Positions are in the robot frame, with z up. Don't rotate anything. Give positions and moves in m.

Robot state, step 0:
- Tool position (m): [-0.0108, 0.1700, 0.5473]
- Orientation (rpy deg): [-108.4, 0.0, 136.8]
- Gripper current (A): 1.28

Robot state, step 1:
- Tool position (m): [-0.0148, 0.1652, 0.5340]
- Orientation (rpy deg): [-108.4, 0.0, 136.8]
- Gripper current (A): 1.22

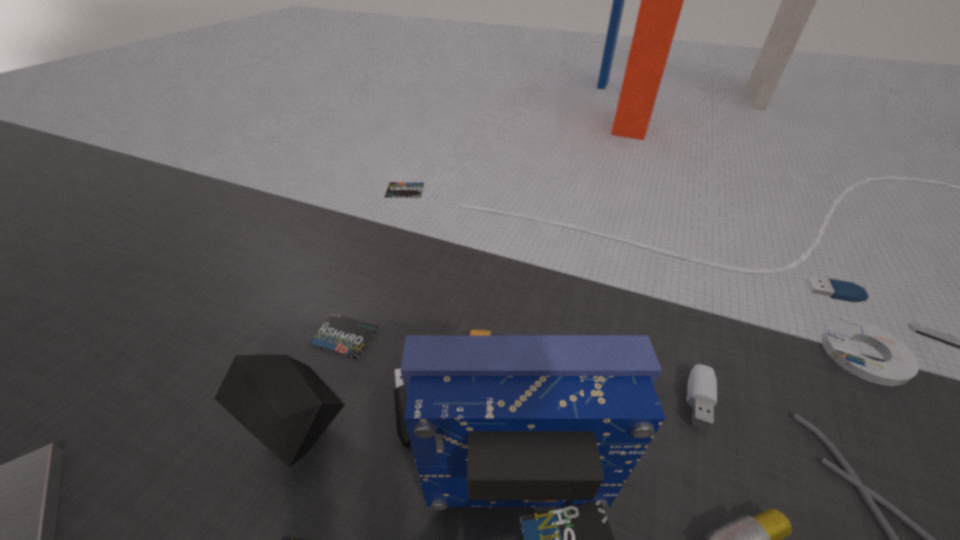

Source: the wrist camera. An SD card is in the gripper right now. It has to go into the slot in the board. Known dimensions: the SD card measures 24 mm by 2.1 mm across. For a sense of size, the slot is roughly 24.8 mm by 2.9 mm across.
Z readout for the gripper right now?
0.5340
